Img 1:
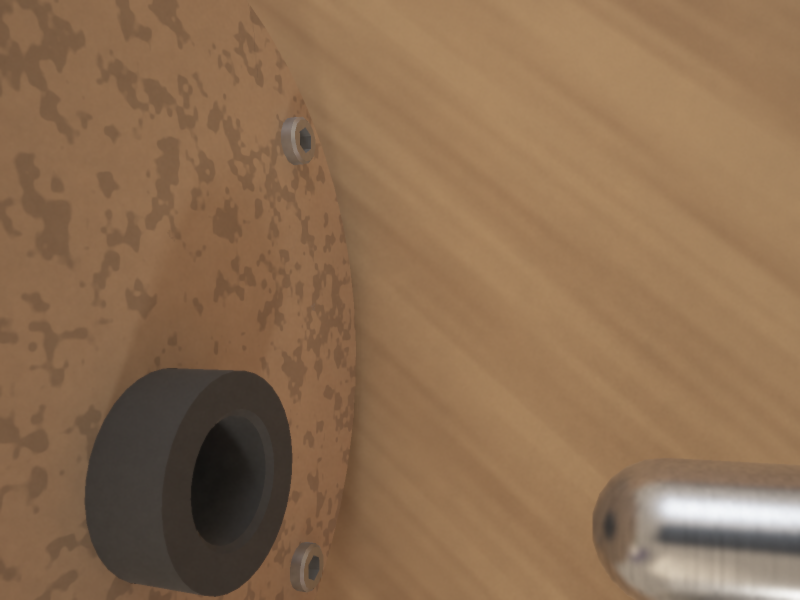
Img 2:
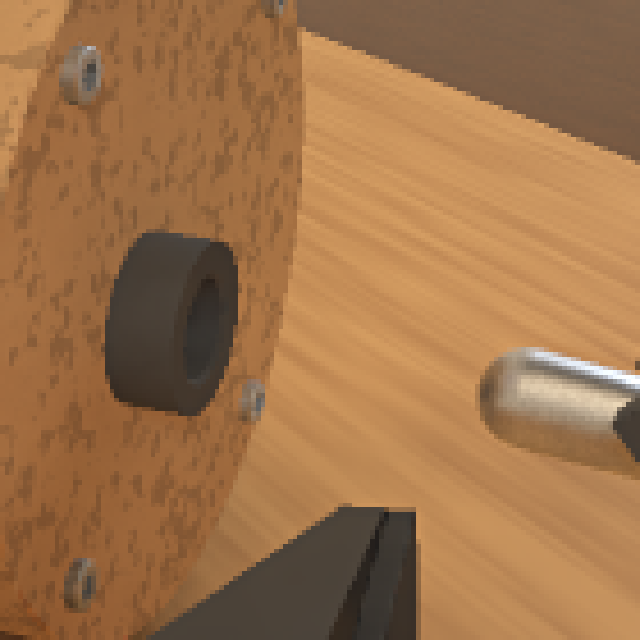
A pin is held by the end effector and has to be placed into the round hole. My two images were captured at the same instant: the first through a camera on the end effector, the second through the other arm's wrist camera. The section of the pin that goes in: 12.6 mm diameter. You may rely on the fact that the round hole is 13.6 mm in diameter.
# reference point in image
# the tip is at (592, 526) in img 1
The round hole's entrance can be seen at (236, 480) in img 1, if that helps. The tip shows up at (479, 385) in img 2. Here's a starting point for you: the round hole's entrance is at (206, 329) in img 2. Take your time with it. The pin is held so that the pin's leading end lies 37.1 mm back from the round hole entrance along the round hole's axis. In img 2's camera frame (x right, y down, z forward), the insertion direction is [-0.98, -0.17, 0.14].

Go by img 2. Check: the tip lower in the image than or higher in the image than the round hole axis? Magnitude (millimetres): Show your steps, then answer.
Tip at (479, 385), round hole at (206, 329)
Gap along the axis ≈ 37.1 mm
Pushed straight in, it lands at (203, 335)
Its miss has a component of 6.5 px toward the bottom of the picture
Scale that way ≈ 7.7 px/mm
Offset = 6.5 / 7.7 = 0.8 mm
So: 0.8 mm lower

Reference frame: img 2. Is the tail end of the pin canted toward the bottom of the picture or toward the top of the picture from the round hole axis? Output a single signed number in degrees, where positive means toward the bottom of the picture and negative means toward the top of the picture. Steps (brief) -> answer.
Tip at (479, 385)
10 mm back along its center line: (556, 406)
If it were straight, that would be at (558, 399)
The difference has a component of 7.1 px toward the bottom of the picture
At about 8.07 px/mm, that's 7.1 / 8.07 = 0.9 mm
Its tail end leans asin(0.9 / 10) = 5° that way, so its tip points toward the top of the picture
So: 5

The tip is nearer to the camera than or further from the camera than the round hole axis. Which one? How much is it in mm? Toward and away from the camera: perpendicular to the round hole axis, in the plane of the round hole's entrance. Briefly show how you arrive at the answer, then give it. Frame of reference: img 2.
Img 2: tip at (479, 385), round hole at (206, 329)
Img 1: tip at (592, 526), round hole at (236, 480)
Let g be the gap along the axis, d the offset away from img 2's camera, and s the offset downward in img 2
s ≈ 0.9 mm
In img 2 it looks 34.6 mm out along the axis: 0.94 g + 0.34 d = 34.6
In img 1 it looks 0.9 mm across the axis (down is positive): -1.0 d + 0.1 s = 0.9
Solving: g = 37.1 mm, d = -0.8 mm
So: 0.8 mm nearer

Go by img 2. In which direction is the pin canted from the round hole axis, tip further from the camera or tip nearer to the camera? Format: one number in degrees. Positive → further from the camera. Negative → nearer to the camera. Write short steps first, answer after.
If it were straight, the pin would be seen about 80° from end-on
It's seen about 82° from end-on
Its tail end leans 82 - 80 = 2° further from the camera, so its tip points nearer to the camera
So: -2
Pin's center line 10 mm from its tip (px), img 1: (715, 536)
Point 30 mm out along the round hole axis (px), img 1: (511, 508)
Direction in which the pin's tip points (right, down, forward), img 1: [-0.96, 0.01, 0.29]
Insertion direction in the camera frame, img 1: [-0.93, 0.01, 0.38]
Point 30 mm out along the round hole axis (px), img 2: (427, 368)
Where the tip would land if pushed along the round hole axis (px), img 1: (238, 488)

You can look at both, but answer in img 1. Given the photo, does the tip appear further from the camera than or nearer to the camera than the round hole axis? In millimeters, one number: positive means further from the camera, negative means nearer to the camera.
0.8

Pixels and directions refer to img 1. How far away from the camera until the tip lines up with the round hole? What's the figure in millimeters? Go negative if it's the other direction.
-0.8
